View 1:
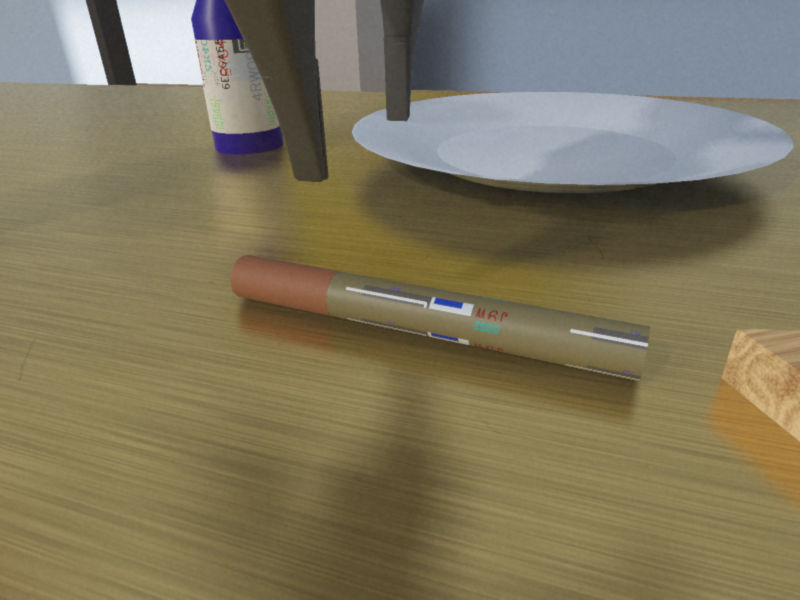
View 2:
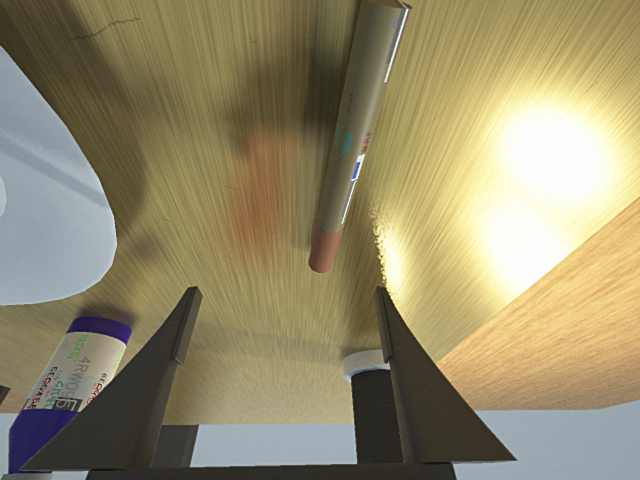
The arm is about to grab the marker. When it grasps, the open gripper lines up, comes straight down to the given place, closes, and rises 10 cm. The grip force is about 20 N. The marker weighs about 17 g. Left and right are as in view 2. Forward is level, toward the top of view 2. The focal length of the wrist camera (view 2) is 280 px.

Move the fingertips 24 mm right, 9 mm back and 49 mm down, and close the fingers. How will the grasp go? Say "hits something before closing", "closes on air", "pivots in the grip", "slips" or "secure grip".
secure grip
